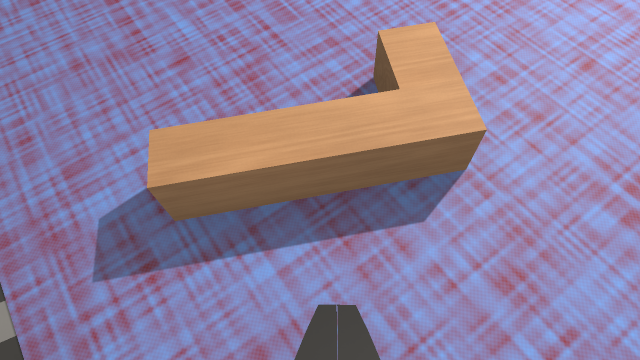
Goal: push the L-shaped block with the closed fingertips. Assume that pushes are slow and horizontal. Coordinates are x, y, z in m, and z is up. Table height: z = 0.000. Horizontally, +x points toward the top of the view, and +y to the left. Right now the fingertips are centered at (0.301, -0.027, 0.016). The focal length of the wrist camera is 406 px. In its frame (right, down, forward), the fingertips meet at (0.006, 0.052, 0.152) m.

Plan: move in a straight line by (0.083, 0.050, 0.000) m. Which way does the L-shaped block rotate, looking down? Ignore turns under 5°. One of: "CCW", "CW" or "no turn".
CW

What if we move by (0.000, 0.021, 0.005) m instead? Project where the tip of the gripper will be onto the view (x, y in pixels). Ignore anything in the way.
(278, 318)
